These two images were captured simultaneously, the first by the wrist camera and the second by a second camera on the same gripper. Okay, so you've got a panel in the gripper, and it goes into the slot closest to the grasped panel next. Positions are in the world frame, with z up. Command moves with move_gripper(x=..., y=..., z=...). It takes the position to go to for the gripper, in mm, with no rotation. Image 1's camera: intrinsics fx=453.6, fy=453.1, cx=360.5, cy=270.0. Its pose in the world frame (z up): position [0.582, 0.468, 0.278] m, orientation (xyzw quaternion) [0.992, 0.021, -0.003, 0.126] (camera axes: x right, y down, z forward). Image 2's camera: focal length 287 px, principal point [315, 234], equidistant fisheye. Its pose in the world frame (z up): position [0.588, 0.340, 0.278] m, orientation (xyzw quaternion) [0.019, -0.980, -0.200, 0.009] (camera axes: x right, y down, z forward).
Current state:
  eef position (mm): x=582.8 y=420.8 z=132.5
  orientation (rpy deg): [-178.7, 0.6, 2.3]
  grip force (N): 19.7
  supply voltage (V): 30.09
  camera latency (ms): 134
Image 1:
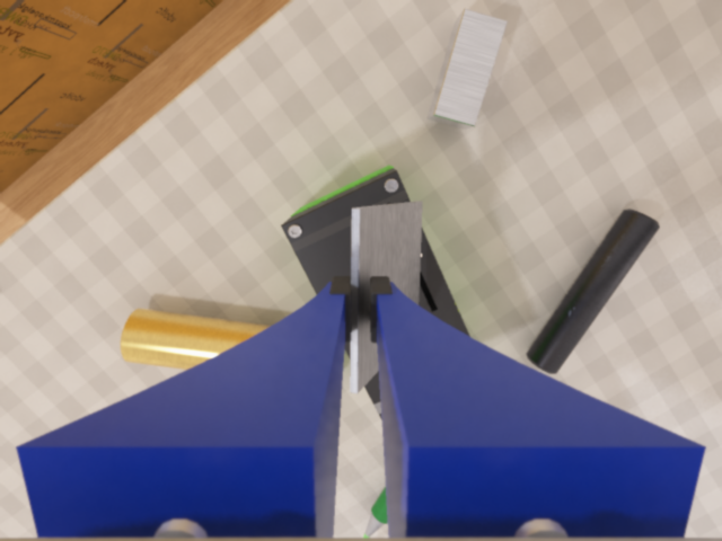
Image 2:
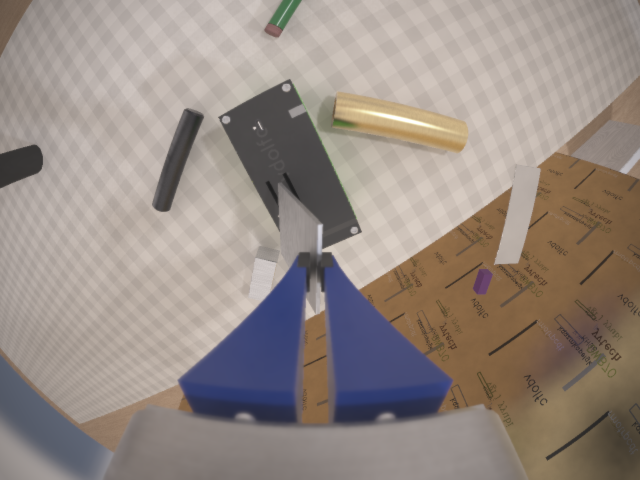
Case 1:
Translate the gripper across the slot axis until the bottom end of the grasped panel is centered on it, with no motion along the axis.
move_gripper(x=581.3, y=420.7, z=132.5)

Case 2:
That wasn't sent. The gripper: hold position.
move_gripper(x=582.8, y=420.8, z=132.5)

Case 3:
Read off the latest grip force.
19.7 N
